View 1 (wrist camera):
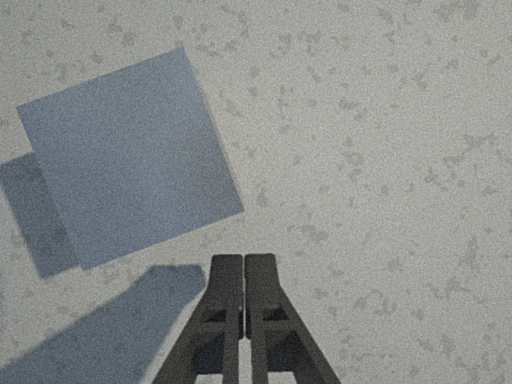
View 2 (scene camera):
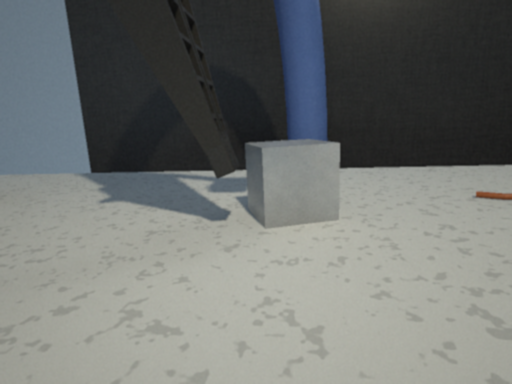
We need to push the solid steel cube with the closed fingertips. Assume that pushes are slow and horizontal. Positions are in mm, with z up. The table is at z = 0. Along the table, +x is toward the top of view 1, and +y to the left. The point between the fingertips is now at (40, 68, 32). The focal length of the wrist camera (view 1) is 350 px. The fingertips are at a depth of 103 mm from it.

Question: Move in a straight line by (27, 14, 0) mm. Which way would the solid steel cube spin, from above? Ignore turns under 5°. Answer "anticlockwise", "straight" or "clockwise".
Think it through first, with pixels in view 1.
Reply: The push goes from (243, 268) to (194, 175).
In view 1, it goes mostly up.
The center of mass is at (154, 162). Projected to the push's height, it's at (145, 161).
The push's line passes right of the center of mass.
Pushing up, right of the center of mass, turns it counterclockwise.
Answer: anticlockwise

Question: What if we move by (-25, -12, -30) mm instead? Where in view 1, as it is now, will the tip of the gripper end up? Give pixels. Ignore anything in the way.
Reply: (273, 310)

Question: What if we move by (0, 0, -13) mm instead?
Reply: (243, 257)

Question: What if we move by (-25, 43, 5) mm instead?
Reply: (90, 364)

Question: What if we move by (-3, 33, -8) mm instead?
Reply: (140, 270)
